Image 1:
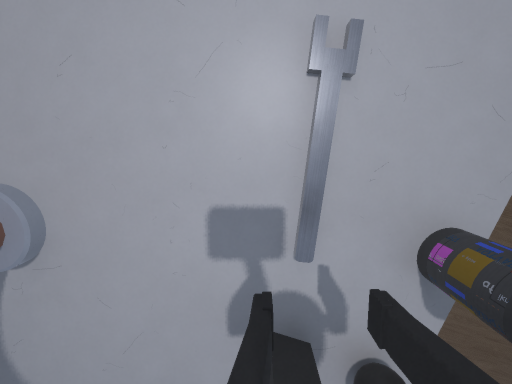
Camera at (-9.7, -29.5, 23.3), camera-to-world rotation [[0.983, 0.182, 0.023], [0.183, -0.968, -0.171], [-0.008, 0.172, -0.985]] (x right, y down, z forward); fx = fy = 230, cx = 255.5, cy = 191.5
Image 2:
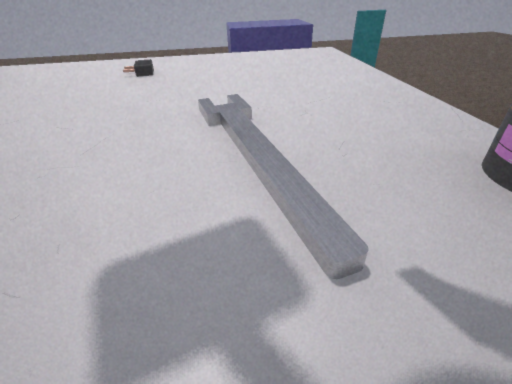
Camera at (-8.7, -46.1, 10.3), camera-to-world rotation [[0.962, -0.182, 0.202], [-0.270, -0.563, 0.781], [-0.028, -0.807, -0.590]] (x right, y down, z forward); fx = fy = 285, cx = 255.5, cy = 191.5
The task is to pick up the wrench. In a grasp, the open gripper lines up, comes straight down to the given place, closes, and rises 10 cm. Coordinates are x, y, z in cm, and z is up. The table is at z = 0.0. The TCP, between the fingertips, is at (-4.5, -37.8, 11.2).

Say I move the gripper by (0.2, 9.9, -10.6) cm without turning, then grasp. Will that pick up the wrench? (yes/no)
yes
